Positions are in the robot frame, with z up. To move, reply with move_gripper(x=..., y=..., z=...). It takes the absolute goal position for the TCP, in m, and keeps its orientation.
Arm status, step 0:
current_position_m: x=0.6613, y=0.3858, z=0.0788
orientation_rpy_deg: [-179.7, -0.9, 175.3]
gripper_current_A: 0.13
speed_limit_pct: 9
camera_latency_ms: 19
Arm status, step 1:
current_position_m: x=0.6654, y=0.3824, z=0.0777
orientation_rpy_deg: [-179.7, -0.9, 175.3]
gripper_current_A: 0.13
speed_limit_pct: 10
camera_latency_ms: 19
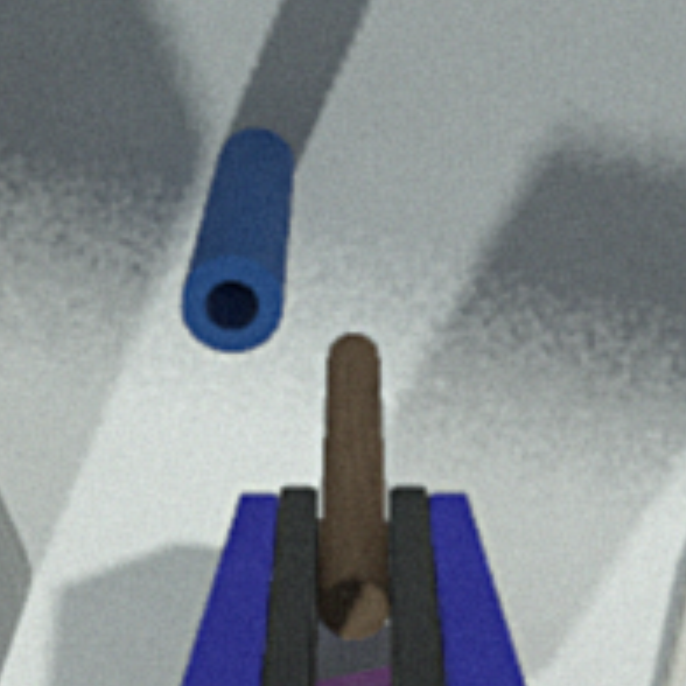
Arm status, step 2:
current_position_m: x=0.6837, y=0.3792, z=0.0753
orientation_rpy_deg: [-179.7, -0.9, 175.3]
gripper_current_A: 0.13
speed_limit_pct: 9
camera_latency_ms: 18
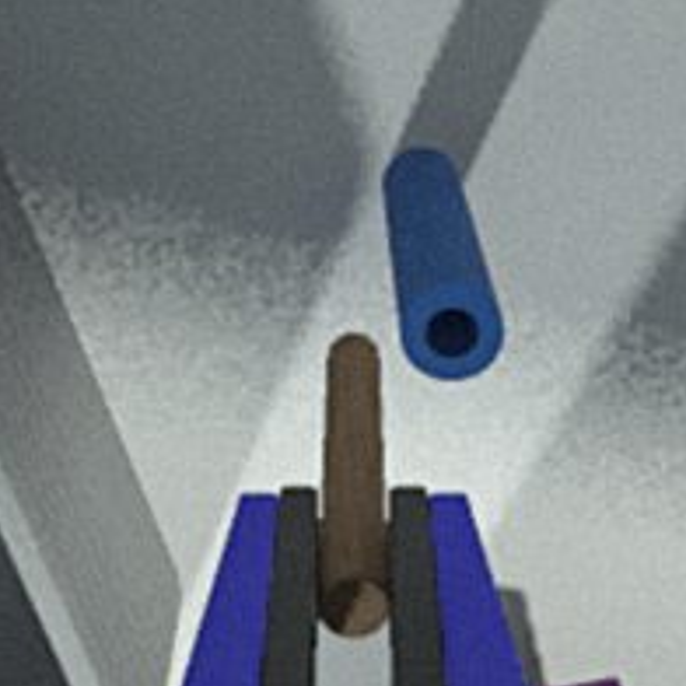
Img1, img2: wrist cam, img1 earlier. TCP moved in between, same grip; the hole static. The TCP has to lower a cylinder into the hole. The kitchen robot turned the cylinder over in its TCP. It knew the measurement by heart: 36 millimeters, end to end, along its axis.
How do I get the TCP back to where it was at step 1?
move_gripper(x=0.6654, y=0.3824, z=0.0777)
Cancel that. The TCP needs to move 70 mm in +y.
move_gripper(x=0.6837, y=0.4492, z=0.0753)
